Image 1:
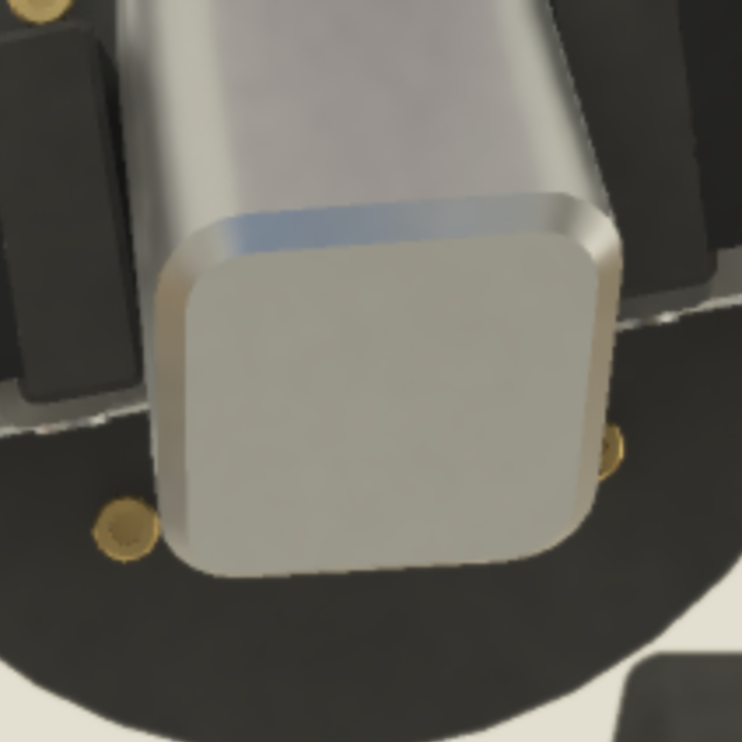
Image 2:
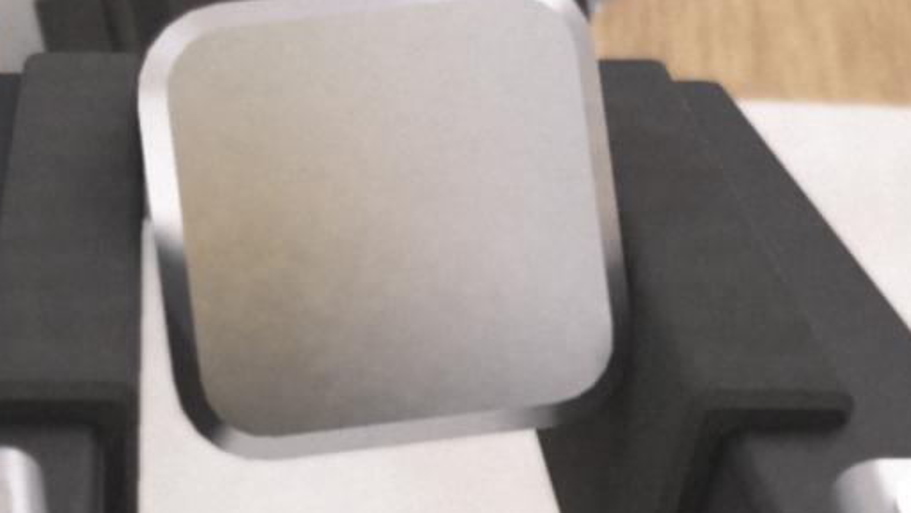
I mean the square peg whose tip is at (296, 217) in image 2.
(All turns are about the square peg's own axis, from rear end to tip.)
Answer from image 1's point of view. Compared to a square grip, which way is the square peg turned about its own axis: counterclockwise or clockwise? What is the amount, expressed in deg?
8° clockwise
